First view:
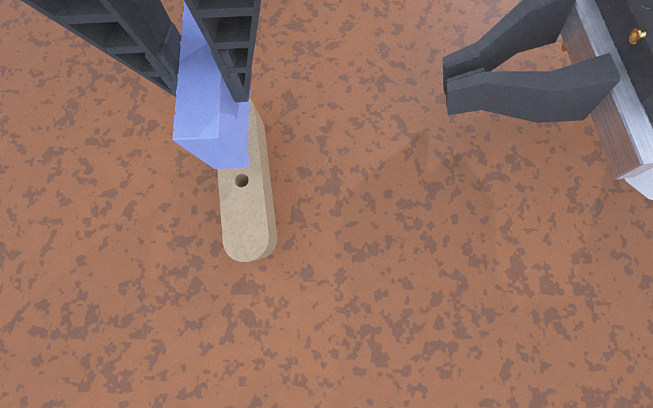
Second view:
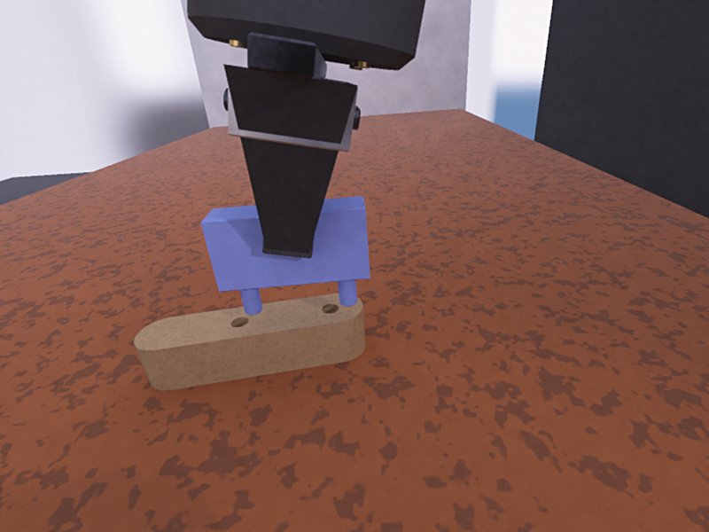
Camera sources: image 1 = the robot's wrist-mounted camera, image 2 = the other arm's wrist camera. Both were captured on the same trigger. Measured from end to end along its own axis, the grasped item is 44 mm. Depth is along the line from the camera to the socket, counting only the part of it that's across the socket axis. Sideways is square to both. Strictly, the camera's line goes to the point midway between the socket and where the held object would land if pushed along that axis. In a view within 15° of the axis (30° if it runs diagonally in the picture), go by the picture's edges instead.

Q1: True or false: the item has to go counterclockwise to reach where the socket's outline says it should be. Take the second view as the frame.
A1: True.
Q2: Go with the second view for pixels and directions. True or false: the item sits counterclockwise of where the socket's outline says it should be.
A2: False.
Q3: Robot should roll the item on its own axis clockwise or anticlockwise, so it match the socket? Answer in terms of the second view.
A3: anticlockwise
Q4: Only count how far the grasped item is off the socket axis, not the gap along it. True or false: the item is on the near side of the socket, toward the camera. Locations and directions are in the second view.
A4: True
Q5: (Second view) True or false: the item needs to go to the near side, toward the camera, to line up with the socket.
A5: False
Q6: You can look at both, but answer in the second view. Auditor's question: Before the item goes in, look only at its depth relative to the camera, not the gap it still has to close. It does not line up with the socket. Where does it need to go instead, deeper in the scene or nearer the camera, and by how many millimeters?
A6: Deeper in the scene, 7.2 mm
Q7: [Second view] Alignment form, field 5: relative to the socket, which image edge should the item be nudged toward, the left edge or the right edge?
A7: Left edge
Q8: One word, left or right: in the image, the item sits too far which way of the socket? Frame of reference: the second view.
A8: right
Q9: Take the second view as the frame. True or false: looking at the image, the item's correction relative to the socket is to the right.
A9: False
